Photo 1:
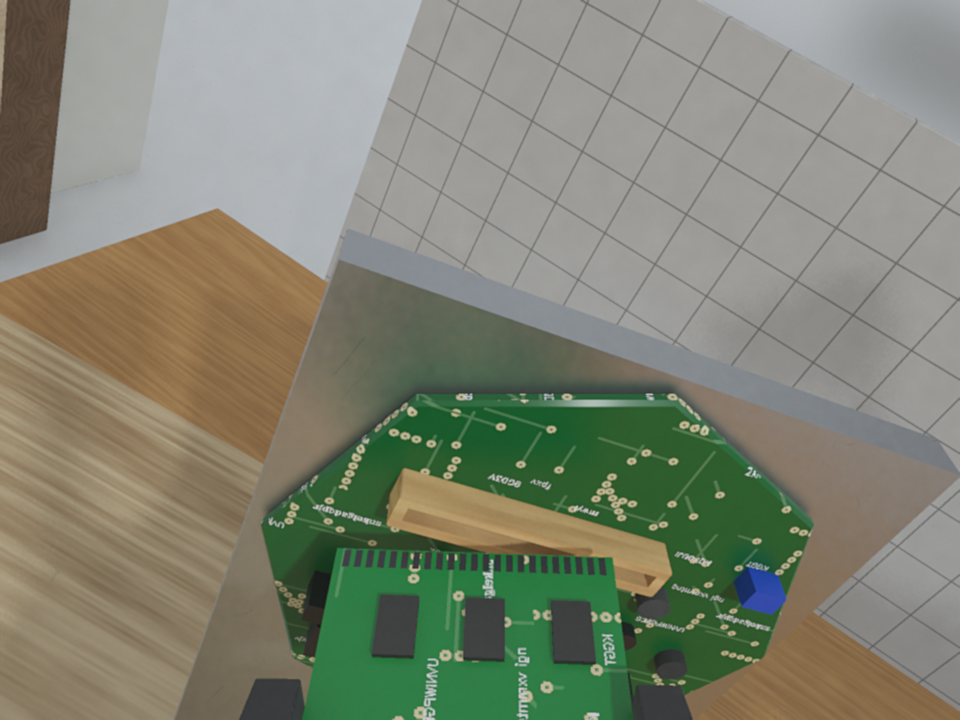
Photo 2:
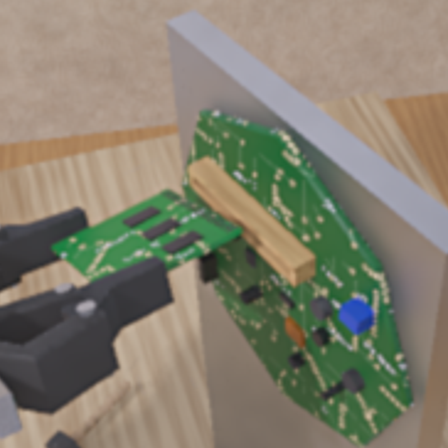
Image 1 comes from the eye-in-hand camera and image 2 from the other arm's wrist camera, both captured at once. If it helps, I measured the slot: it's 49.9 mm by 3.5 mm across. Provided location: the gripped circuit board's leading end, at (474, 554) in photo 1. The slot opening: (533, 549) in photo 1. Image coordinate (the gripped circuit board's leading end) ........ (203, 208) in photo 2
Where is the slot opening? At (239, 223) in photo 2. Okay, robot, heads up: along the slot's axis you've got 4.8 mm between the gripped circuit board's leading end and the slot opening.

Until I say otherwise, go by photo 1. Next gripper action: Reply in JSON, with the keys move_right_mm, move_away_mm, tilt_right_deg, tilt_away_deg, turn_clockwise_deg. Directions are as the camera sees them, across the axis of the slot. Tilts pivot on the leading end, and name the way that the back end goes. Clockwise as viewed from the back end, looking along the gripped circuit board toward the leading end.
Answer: {"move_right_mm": 10.5, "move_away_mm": 5.0, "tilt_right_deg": 2, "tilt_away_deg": -1, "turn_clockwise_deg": 22}
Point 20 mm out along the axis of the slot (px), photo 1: (540, 646)
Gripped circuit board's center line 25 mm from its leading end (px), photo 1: (469, 689)
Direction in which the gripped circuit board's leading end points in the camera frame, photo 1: [0.03, -0.62, 0.78]
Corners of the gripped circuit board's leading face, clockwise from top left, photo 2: (168, 187), (241, 227), (243, 232), (170, 192)
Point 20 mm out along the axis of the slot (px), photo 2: (181, 253)
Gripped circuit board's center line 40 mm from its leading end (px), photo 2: (86, 269)
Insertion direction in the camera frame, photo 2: [0.83, -0.45, 0.33]
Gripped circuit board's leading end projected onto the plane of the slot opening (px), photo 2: (217, 201)
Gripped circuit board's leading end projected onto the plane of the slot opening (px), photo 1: (474, 533)
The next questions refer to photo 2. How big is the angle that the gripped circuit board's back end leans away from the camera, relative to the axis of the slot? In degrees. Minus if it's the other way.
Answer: +2
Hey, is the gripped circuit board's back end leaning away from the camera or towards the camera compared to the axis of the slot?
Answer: Away
